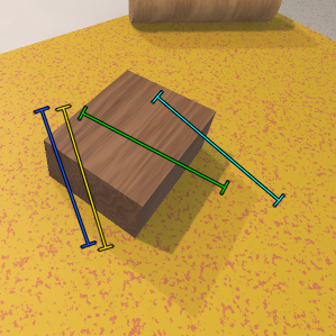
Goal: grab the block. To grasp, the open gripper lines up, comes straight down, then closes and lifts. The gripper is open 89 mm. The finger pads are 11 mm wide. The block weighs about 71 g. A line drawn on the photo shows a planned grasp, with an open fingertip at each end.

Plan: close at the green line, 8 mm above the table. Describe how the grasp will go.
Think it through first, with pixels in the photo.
Open fingertips: (82, 113) and (224, 187)
Way in: clear.
The fingers overlap it by 22 mm from their tips.
Width at the pads: 56 mm
Once gripped, the pads press on it head-on.
Weight: about 71 g
Center of mass: (130, 144), 9 mm horizontally from the middle of where it's gripped
The pads can hold that.
Answer: It's held firmly, and lifts cleanly.
